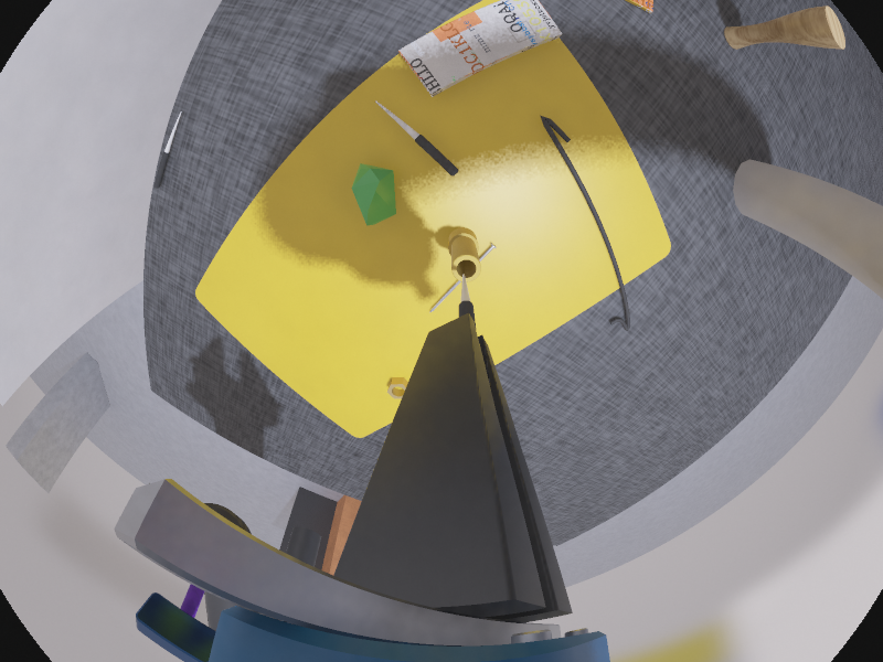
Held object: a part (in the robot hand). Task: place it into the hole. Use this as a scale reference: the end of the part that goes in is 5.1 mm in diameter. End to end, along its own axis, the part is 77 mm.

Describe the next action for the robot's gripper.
It's lined up and straight, so slide it straight in.
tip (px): (463,274)
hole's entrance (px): (466,268)
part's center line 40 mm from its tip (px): (465,306)
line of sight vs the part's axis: 21 deg
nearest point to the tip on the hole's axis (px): (467,272)
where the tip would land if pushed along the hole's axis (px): (463,270)
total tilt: 2 deg
